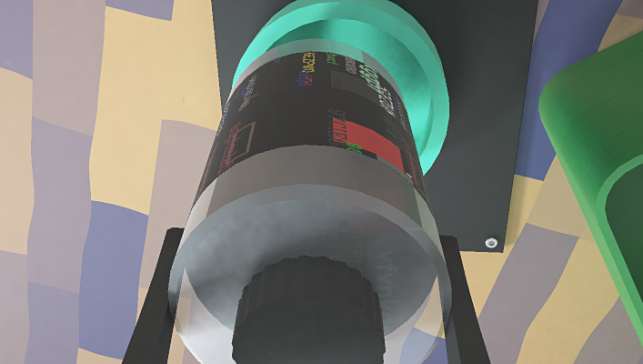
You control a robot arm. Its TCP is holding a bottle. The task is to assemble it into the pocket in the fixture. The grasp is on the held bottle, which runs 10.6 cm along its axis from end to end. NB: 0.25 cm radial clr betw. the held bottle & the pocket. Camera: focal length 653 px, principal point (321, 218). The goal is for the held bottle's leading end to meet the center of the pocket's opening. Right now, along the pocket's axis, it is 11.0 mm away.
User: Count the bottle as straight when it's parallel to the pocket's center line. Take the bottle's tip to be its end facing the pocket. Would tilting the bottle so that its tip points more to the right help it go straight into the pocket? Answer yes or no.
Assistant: yes
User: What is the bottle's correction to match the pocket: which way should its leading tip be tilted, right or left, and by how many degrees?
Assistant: Right, 5.7 degrees
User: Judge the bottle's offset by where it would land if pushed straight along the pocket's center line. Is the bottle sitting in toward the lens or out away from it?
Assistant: out
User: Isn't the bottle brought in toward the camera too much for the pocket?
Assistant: No
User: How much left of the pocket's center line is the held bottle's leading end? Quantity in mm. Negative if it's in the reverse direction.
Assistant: 6.4
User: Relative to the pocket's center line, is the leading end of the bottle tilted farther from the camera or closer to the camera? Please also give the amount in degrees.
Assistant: closer, 2.0 deg
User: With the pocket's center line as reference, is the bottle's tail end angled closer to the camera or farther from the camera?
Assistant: farther
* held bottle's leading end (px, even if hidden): (316, 126)
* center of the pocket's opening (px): (338, 115)
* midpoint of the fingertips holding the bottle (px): (312, 239)
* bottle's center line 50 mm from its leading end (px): (313, 204)
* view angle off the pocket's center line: 20.7 deg
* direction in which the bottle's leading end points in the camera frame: [0.01, -0.54, 0.84]
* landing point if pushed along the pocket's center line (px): (319, 115)
